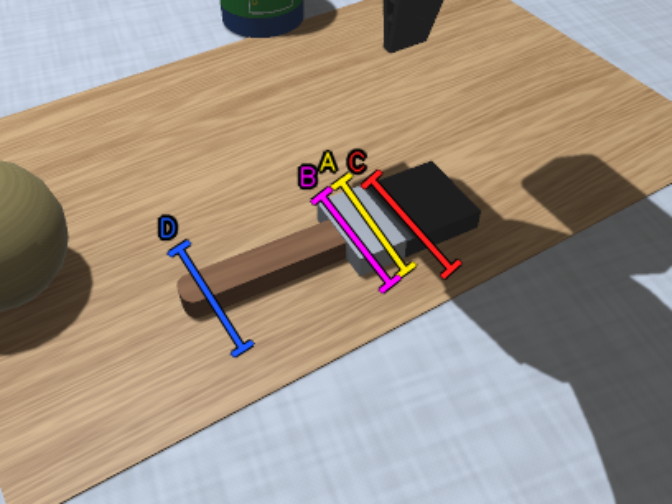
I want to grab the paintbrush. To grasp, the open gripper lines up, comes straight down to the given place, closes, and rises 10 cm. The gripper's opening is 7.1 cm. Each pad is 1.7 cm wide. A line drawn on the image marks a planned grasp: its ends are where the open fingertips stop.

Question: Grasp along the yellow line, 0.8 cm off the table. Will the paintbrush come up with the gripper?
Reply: Yes
